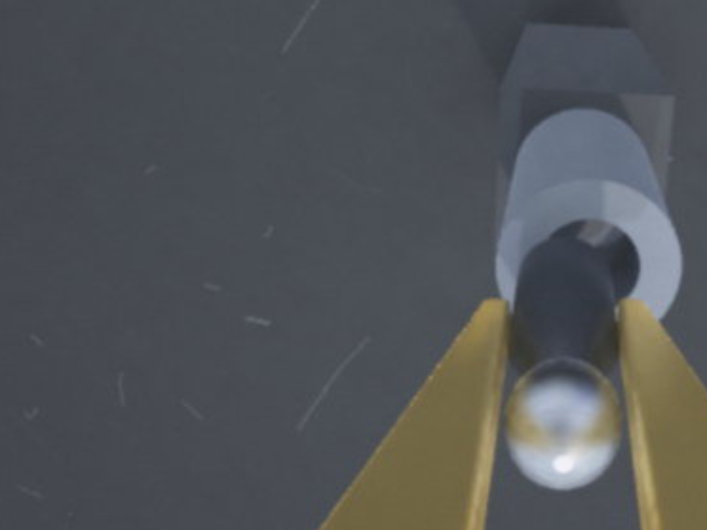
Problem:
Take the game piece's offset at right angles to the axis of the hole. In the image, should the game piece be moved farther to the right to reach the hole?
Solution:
Yes

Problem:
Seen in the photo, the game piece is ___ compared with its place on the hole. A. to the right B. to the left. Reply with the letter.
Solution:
B

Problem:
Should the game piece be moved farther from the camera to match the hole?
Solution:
No

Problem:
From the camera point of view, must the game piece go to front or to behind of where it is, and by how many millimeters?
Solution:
To front, 1 mm
